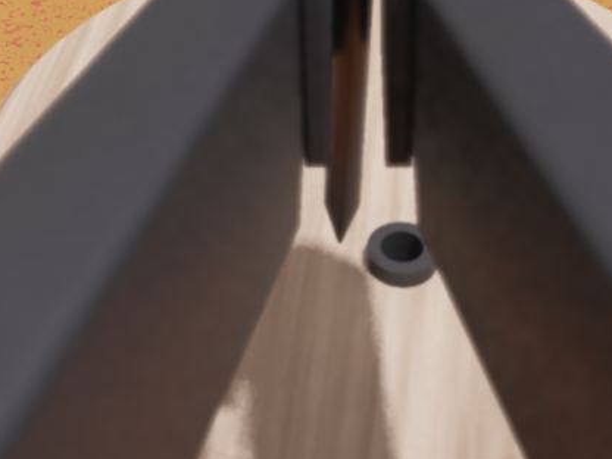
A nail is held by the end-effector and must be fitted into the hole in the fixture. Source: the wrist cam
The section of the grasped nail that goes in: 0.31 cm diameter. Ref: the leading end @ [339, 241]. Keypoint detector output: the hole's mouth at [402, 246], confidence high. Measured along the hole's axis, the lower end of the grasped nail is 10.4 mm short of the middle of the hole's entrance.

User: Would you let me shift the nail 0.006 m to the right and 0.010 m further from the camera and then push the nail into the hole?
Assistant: No. Tilt the nail's tail end 2° to the left, pivoting on its leading end. Then make that move, and slide it straight in.
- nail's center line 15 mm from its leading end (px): [347, 105]
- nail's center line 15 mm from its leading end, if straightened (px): [339, 105]
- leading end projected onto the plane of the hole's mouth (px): [340, 325]
